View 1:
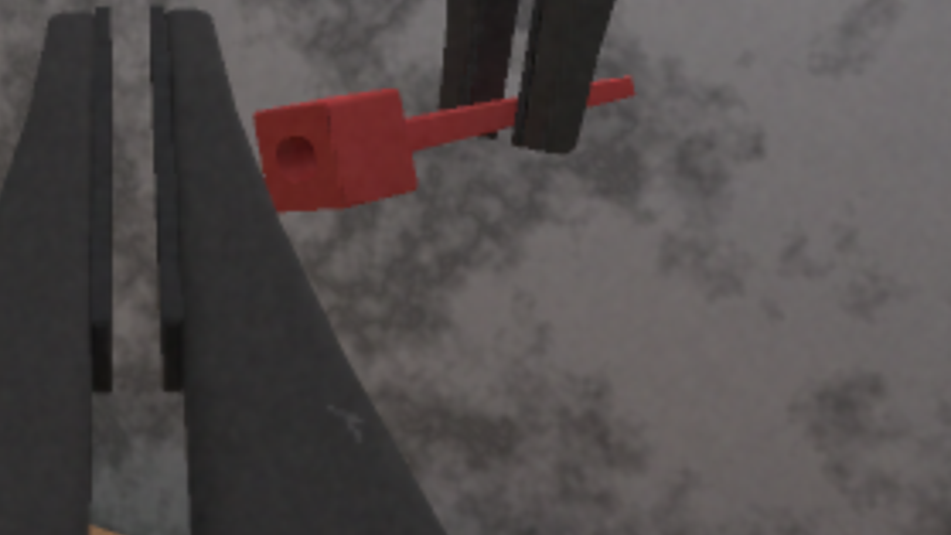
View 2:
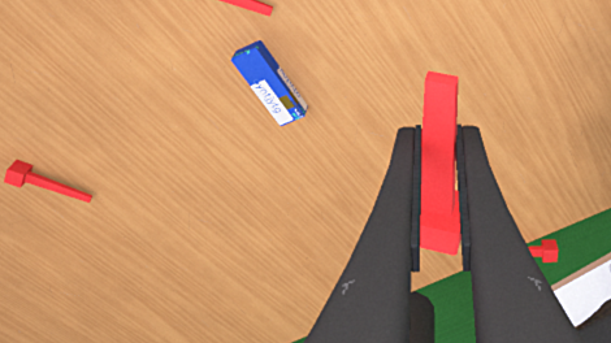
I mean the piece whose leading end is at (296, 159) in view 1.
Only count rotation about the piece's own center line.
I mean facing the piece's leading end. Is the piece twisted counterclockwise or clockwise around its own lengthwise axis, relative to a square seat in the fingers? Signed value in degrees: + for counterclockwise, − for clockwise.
+15
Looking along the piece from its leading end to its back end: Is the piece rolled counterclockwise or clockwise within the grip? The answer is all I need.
Counterclockwise
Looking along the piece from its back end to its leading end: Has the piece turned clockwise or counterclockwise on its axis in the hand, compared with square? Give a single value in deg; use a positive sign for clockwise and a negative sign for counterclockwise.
+15
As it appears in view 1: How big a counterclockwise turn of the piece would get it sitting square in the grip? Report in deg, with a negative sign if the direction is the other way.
-15
